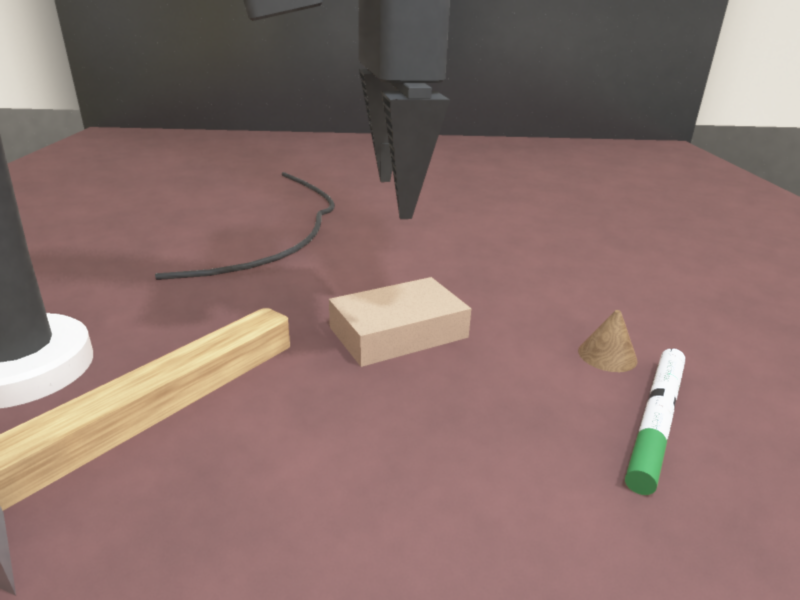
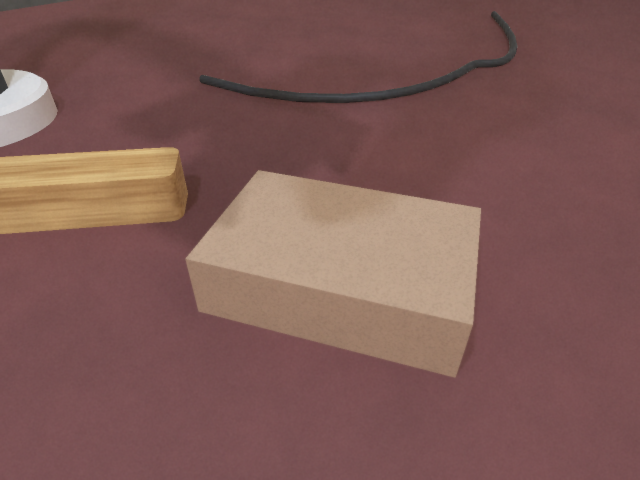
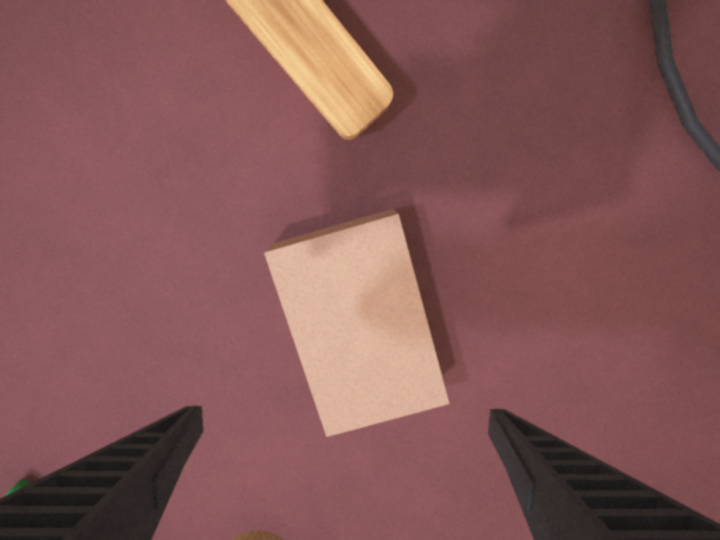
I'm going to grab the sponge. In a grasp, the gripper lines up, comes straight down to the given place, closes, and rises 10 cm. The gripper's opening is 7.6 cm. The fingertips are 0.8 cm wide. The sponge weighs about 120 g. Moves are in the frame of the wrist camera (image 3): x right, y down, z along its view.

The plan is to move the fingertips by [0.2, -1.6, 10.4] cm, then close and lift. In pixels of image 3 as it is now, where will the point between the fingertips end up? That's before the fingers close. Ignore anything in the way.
[357, 318]

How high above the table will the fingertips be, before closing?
0.8 cm

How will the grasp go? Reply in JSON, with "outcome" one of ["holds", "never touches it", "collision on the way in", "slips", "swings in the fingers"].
{"outcome": "holds"}
